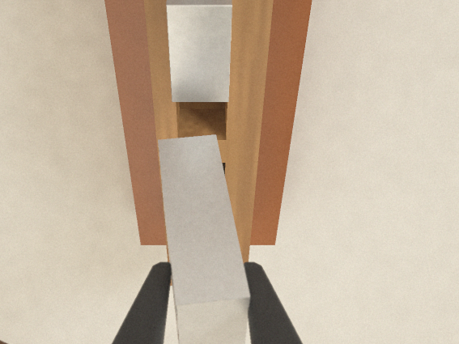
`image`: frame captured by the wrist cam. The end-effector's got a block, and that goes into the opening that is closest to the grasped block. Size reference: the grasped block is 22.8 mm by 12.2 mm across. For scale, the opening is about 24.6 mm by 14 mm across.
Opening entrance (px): (201, 107)
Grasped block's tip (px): (188, 174)
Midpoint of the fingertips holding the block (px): (207, 269)
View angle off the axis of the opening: 40 degrees
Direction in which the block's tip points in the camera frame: [-0.13, -0.74, 0.66]
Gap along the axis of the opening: 33.9 mm
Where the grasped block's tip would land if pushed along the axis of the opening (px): (191, 81)
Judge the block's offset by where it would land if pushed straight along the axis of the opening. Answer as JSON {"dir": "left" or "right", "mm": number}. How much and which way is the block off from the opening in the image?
{"dir": "left", "mm": 3.0}
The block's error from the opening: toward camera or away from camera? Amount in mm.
Toward camera, 8.6 mm.
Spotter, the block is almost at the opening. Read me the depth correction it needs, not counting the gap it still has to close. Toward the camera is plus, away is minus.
-8.6 mm
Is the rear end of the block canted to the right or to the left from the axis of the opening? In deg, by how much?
8 degrees right
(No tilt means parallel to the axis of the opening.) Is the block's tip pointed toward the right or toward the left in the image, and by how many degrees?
Toward the left, 8°
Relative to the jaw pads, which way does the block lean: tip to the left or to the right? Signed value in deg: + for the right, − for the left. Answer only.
-8
